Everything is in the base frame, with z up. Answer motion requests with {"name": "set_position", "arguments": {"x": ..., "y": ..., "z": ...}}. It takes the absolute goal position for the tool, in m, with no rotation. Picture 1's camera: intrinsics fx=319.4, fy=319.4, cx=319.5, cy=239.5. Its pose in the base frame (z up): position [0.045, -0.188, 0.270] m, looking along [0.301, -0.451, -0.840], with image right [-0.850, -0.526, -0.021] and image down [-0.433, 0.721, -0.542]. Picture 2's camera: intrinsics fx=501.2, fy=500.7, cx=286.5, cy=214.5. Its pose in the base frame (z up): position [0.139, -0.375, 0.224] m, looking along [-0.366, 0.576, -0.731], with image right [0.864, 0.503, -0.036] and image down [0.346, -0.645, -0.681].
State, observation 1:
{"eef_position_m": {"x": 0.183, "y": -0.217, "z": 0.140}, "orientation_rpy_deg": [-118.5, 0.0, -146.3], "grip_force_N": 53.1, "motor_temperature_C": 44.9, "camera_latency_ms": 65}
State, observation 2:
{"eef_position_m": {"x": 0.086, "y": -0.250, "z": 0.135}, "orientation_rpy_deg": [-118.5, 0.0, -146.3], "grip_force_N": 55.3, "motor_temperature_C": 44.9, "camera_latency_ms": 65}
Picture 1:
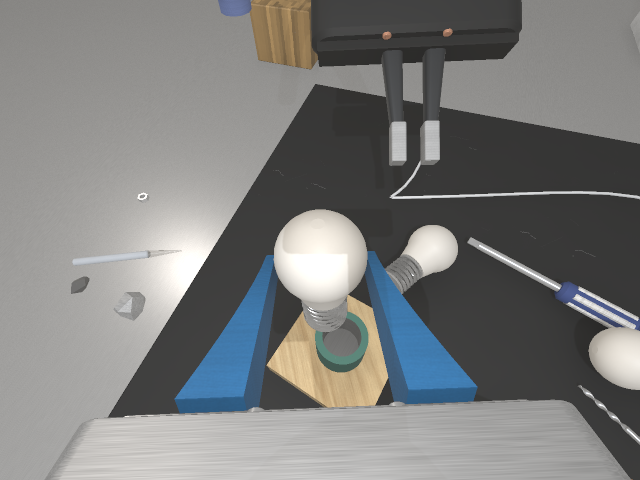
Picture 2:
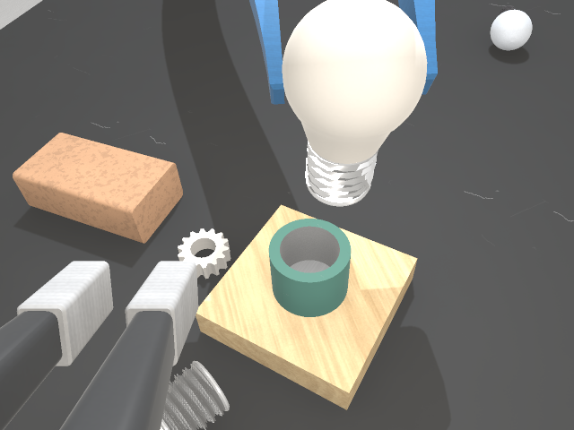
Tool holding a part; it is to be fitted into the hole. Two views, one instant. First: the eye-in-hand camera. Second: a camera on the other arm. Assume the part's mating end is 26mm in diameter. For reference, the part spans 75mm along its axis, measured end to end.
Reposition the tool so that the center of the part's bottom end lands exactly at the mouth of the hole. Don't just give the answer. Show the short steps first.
Now at {"x": 0.086, "y": -0.250, "z": 0.135}
Move by {"x": -0.010, "y": -0.004, "z": -0.043}
x: 0.086 - 0.010 = 0.076
y: -0.250 - 0.004 = -0.254
z: 0.135 - 0.043 = 0.092
So: {"name": "set_position", "arguments": {"x": 0.076, "y": -0.254, "z": 0.092}}

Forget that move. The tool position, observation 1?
{"x": 0.183, "y": -0.217, "z": 0.140}

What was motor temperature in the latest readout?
44.9 C
